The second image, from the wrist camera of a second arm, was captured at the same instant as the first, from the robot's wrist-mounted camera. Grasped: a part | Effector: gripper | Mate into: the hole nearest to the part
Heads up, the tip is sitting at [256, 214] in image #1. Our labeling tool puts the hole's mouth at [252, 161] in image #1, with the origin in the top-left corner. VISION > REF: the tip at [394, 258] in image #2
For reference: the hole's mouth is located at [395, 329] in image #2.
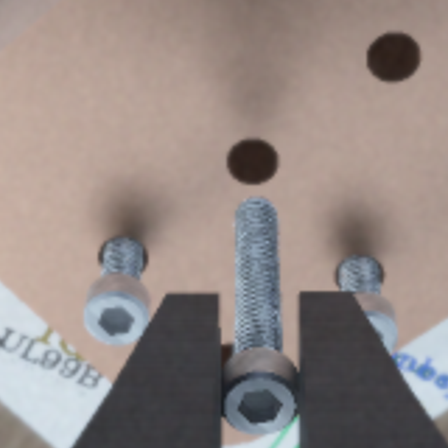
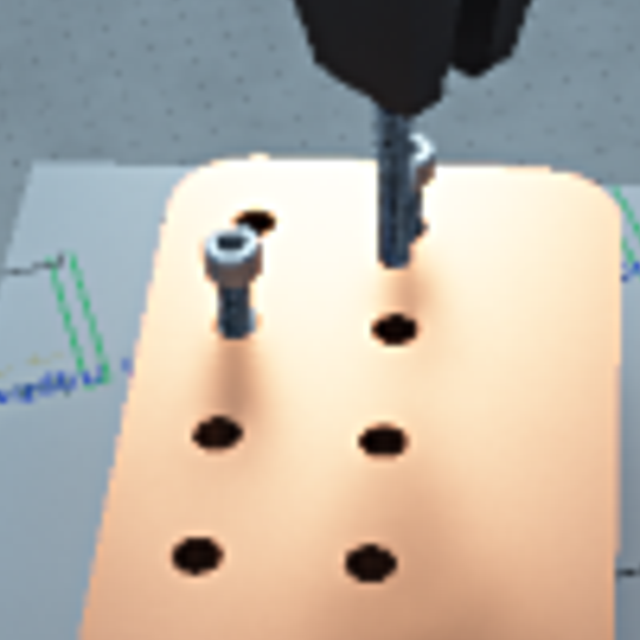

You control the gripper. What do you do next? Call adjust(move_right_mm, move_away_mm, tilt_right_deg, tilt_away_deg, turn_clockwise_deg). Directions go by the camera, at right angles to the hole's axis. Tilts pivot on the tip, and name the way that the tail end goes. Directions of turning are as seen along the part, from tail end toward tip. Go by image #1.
adjust(-0.2, 0.2, 0, 0, 0)
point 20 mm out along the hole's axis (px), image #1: [253, 318]
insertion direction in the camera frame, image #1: [0.01, -0.61, 0.79]
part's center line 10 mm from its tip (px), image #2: [394, 156]
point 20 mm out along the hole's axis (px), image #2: [394, 129]
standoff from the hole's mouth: 7.7 mm
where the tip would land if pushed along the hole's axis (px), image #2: [394, 332]
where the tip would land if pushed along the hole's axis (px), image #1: [255, 159]
